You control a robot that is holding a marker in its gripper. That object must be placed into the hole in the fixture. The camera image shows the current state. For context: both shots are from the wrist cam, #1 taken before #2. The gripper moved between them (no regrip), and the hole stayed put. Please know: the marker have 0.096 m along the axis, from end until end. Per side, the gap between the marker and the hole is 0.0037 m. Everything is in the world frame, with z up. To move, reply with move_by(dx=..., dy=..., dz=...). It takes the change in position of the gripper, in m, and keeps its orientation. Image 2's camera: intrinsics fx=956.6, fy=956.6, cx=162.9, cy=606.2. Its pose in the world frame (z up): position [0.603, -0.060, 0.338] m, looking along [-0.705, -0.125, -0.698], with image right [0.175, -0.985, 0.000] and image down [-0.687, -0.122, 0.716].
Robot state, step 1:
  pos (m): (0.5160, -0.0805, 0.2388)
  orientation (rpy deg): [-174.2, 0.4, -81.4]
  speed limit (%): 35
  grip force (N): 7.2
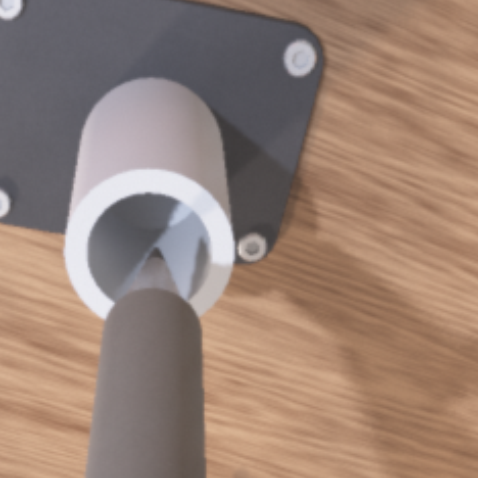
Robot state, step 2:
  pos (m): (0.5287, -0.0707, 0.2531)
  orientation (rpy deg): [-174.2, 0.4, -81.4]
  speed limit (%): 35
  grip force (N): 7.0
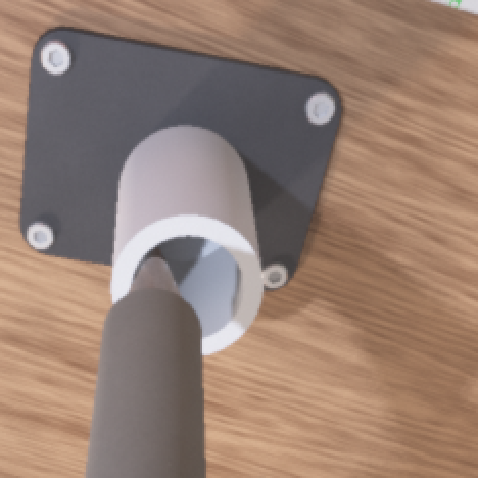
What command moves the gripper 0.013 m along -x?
move_by(dx=-0.0130, dy=0.0000, dz=0.0000)
